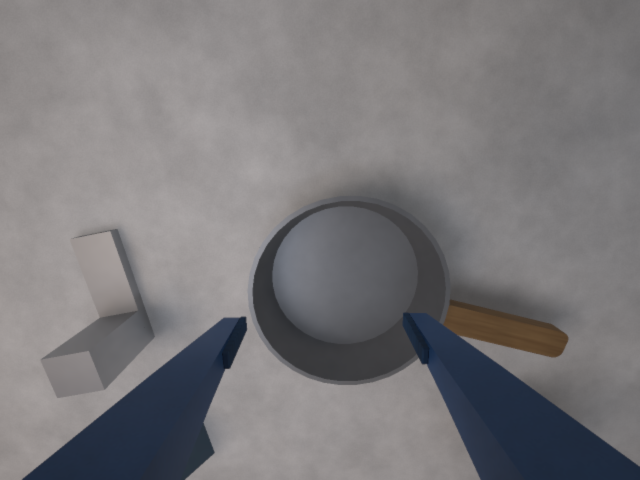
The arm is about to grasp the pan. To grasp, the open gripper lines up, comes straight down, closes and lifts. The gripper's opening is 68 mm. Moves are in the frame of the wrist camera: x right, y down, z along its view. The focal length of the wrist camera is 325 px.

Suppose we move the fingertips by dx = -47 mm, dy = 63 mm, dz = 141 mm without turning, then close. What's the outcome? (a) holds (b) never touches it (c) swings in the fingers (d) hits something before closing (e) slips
d

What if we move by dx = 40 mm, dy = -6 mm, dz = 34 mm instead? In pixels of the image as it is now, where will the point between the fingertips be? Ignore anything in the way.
[397, 294]

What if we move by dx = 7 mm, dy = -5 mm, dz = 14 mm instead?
[338, 303]

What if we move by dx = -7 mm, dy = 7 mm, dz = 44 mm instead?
[310, 314]

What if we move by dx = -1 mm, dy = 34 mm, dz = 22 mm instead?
[322, 377]

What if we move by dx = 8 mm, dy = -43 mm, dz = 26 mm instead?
[339, 225]

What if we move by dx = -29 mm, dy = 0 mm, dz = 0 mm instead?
[257, 320]

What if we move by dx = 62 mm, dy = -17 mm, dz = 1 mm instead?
[464, 282]

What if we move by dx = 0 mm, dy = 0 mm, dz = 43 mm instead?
[323, 302]
